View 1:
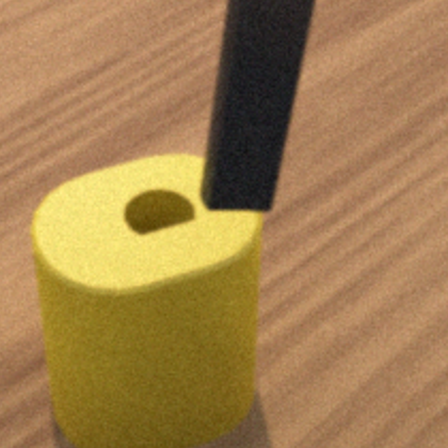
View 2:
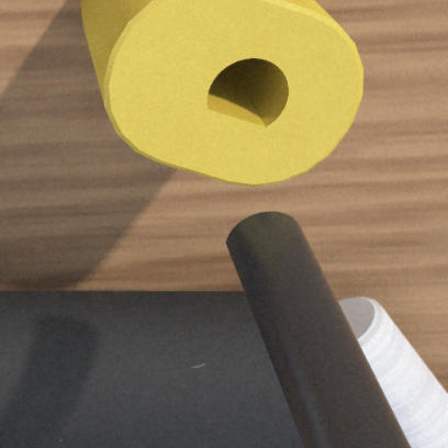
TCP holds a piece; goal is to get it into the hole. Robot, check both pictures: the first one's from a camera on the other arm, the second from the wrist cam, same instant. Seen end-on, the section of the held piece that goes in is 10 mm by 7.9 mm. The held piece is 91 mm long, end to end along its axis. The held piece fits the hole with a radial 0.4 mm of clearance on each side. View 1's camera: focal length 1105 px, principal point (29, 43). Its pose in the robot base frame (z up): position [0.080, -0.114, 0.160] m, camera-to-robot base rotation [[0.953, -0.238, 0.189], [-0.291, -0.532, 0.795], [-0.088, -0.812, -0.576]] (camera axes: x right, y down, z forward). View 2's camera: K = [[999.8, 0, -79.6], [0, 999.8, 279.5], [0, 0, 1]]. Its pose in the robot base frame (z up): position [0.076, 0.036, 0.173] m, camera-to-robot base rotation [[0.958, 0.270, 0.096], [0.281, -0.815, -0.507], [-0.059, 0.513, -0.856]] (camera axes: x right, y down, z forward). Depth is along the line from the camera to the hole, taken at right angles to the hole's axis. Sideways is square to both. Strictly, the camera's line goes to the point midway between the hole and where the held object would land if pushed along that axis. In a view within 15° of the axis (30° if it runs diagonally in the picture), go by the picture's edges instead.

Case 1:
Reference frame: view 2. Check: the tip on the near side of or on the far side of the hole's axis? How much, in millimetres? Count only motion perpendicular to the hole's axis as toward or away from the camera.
13.4 mm to the far side
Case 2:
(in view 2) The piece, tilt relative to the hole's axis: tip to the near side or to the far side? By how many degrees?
6 degrees to the near side
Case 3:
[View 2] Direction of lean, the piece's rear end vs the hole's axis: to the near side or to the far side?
Far side
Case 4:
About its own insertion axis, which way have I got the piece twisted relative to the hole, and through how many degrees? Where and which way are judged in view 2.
Clockwise, through 18 degrees.
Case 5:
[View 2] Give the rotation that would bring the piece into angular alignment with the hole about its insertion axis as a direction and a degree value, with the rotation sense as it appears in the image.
anticlockwise 18 deg
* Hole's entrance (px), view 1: (159, 213)
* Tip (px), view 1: (236, 195)
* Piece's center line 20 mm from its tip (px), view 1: (256, 84)
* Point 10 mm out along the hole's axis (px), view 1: (158, 164)
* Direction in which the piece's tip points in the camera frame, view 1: [0.00, 0.77, 0.63]
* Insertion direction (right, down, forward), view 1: [0.09, 0.81, 0.58]
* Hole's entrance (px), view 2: (247, 96)
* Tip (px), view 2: (263, 243)
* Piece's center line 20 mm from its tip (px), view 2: (307, 341)
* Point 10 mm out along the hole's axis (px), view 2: (264, 124)
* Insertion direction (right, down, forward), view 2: [0.06, -0.51, 0.86]
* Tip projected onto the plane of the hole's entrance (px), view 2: (241, 196)
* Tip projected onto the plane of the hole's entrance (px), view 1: (234, 267)
